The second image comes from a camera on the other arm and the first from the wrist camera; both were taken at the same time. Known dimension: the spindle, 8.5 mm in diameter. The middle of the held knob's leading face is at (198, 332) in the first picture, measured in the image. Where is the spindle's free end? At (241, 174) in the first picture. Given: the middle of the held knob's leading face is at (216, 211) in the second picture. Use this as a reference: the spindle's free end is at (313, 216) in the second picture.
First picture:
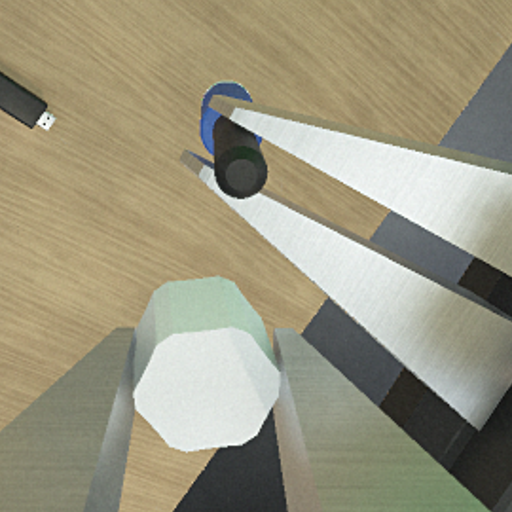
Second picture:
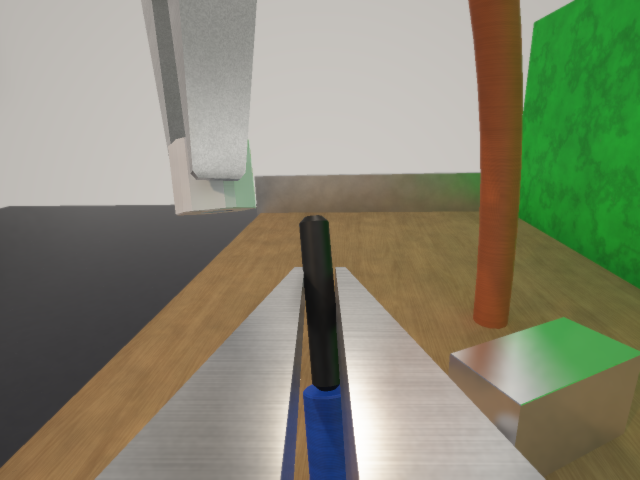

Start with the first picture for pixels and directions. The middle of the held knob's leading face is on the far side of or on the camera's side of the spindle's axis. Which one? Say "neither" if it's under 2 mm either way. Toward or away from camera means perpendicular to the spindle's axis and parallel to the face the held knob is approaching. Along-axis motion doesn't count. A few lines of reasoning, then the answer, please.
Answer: The first picture: leading end at (198, 332), spindle at (241, 174)
The second picture: leading end at (216, 211), spindle at (313, 216)
Let g be the gap along the axis, d the offset away from the first picture's camera, and s the offset to the right in the first picture
s ≈ -8.2 mm
In the first picture it looks 23.5 mm out along the axis: 0.21 g + 0.96 d + 0.17 s = 23.5
In the second picture it looks 3.5 mm out along the axis: 0.99 g + 0.06 d + 0.11 s = 3.5
Solving: g = 2.9 mm, d = 25.3 mm
Answer: Far side

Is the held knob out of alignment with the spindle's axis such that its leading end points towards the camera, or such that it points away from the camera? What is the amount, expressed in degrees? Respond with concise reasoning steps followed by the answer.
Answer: Leading end at (198, 332)
10 mm back along its center line: (203, 362)
If it were straight, that would be at (197, 359)
The difference has a component of 4.2 px away from the camera
At about 5.98 px/mm, that's 4.2 / 5.98 = 0.7 mm
Its tail end leans asin(0.7 / 10) = 4° that way, so its leading end points towards the camera
Answer: Towards, 4 deg

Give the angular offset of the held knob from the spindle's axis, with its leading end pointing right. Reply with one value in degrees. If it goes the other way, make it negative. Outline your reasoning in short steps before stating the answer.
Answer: Leading end at (198, 332)
10 mm back along its center line: (203, 362)
If it were straight, that would be at (197, 359)
The difference has a component of 5.8 px right
At about 6.6 px/mm, that's 5.8 / 6.6 = 0.9 mm
Its tail end leans asin(0.9 / 10) = 5° that way, so its leading end points left
Answer: -5
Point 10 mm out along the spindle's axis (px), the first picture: (244, 189)
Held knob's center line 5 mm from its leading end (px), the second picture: (214, 193)
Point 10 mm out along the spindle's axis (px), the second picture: (310, 182)
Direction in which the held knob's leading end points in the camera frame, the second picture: [0.10, 0.99, 0.05]
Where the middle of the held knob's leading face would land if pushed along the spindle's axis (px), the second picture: (217, 221)
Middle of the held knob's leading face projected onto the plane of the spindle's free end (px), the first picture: (198, 325)

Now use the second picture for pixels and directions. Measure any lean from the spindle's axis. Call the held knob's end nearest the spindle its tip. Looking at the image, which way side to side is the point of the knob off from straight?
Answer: Right

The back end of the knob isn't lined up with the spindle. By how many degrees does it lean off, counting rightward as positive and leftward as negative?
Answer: -2°

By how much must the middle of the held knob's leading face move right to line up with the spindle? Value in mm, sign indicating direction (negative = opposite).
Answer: 26.4

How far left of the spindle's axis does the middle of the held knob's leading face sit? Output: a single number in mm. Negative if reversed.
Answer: 26.4
